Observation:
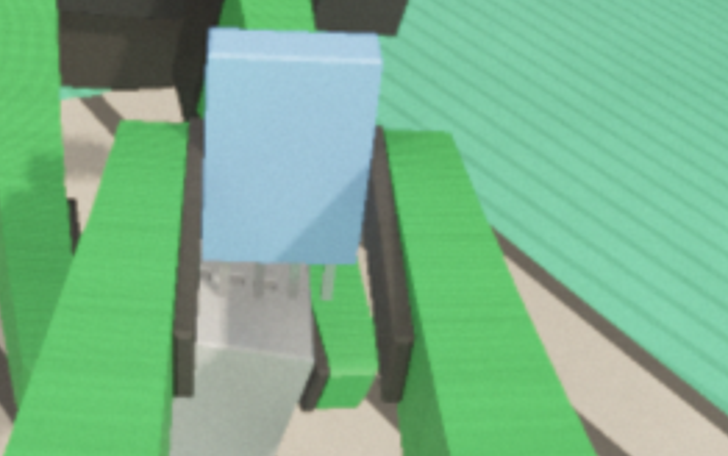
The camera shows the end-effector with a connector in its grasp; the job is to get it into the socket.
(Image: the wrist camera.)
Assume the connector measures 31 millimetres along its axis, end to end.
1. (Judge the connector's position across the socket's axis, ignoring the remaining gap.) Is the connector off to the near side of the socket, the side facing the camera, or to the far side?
near
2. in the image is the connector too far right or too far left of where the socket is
too far right
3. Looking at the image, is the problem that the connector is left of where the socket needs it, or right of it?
It's right of it.
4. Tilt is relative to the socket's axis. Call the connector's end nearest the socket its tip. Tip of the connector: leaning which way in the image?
Right
